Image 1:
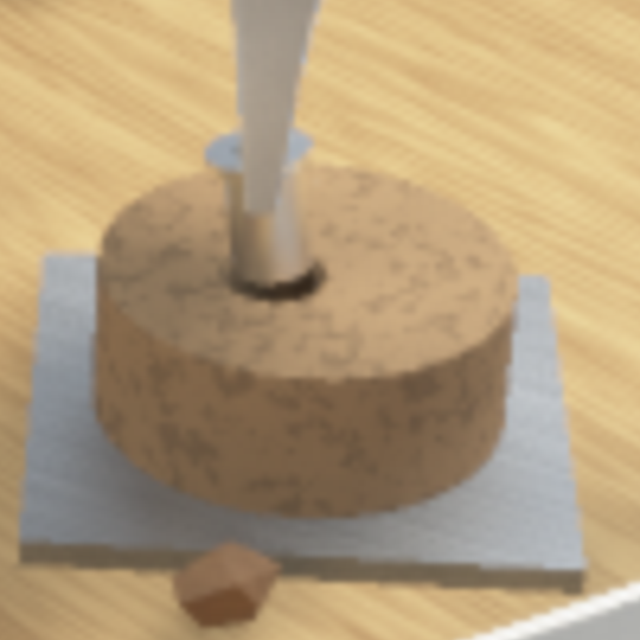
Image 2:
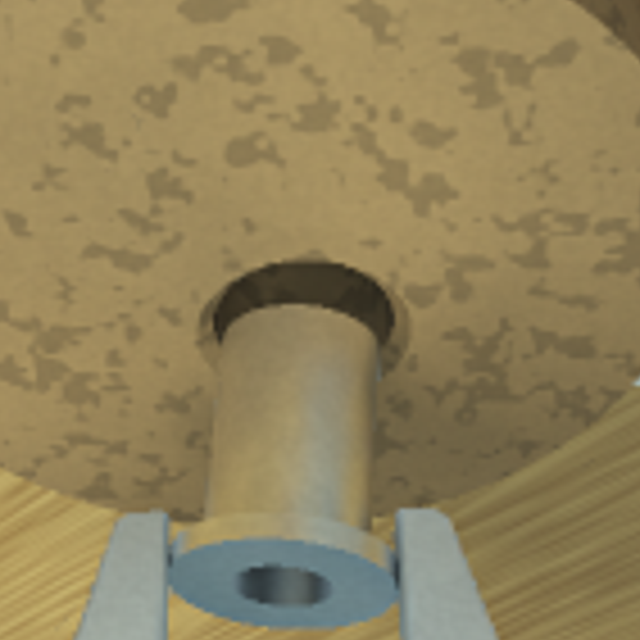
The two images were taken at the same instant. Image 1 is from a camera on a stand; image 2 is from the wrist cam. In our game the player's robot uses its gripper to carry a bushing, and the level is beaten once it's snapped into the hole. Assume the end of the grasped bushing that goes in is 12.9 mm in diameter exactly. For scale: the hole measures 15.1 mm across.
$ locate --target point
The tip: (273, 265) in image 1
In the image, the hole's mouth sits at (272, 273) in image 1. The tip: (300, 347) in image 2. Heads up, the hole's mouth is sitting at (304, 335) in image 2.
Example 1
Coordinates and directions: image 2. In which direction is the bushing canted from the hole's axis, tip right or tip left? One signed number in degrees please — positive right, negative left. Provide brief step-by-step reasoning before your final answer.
Tip at (300, 347)
20 mm back along its center line: (283, 574)
If it were straight, that would be at (308, 554)
The difference has a component of 25.9 px left
At about 13.5 px/mm, that's 25.9 / 13.5 = 1.9 mm
Its rear end leans asin(1.9 / 20) = 5° that way, so its tip points right
So: 5
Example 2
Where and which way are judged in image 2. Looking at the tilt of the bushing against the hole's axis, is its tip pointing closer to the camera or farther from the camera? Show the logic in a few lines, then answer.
Tip at (300, 347)
20 mm back along its center line: (283, 574)
If it were straight, that would be at (308, 554)
The difference has a component of 23.1 px farther from the camera
At about 7.34 px/mm, that's 23.1 / 7.34 = 3.1 mm
Its rear end leans asin(3.1 / 20) = 9° that way, so its tip points closer to the camera
So: Closer
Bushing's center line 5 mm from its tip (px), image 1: (269, 238)
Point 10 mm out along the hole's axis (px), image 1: (276, 220)
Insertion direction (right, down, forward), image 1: [-0.02, 0.88, 0.47]
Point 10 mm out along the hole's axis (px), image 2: (307, 431)
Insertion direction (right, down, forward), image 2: [-0.01, -0.75, 0.66]
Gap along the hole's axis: 1.3 mm
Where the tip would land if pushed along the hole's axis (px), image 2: (300, 335)
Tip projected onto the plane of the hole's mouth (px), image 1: (272, 272)
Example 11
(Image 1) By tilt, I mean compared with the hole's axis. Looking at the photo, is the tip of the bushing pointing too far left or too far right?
It's pointing too far right.
